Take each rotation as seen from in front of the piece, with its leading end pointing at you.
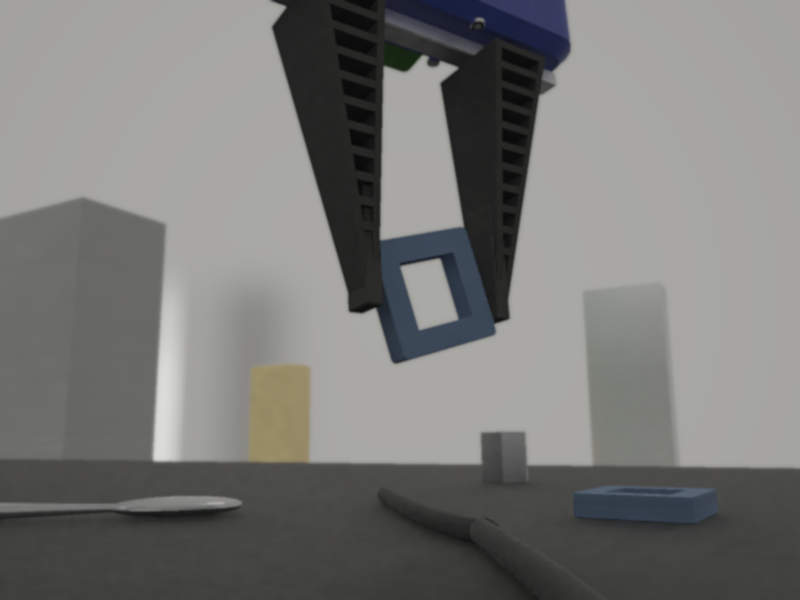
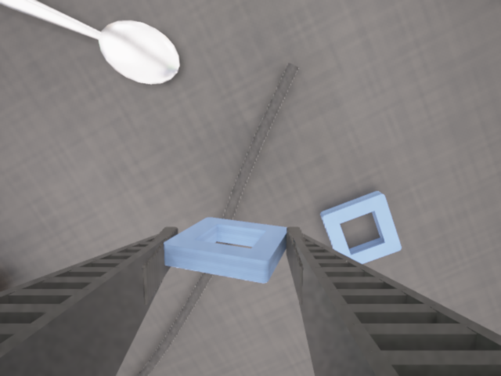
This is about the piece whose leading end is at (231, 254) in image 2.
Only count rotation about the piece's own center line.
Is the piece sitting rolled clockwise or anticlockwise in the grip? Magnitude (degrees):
16.3 degrees anticlockwise
